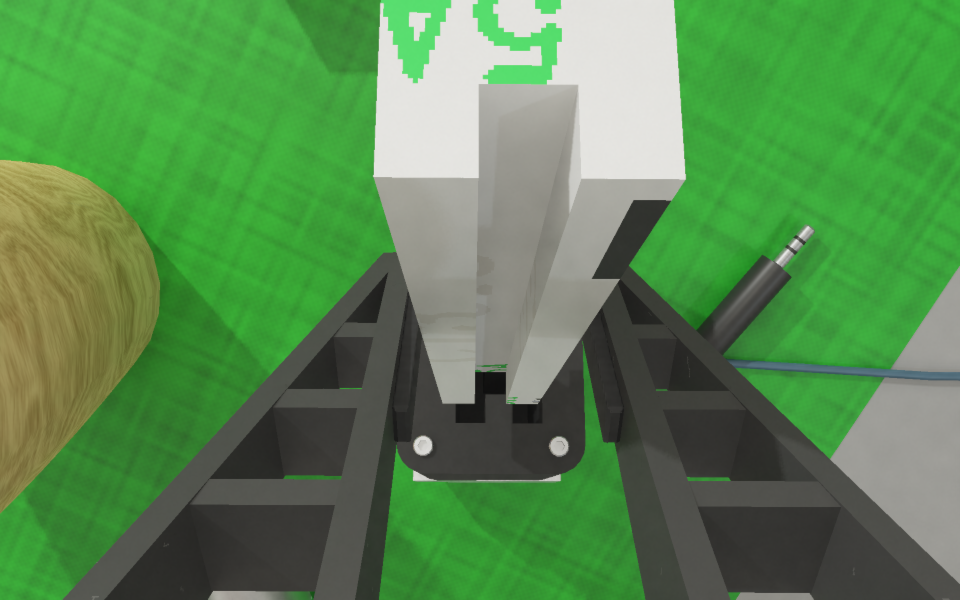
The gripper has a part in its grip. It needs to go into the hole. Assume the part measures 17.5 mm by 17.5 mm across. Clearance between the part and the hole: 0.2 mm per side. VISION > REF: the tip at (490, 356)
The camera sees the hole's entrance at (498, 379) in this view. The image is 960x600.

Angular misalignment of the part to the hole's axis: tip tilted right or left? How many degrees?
0°
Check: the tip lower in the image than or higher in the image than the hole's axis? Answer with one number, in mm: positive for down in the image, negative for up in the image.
-1.8
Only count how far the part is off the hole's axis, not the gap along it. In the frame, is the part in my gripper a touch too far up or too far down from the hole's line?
up
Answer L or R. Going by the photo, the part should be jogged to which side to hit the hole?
R
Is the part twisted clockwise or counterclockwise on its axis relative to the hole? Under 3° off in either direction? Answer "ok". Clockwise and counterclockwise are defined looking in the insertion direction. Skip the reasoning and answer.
ok
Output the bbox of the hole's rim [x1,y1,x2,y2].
[455, 337, 542, 423]
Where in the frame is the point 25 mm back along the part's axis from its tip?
(493, 327)
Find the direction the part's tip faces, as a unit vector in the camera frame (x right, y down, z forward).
[-0.01, 0.25, 0.97]
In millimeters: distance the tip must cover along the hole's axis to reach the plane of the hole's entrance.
Hard to tell when looking along the axis: roughly 3 to 20 mm. A look from the side would help.
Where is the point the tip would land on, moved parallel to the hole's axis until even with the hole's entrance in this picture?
(488, 371)
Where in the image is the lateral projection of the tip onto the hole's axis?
(501, 366)
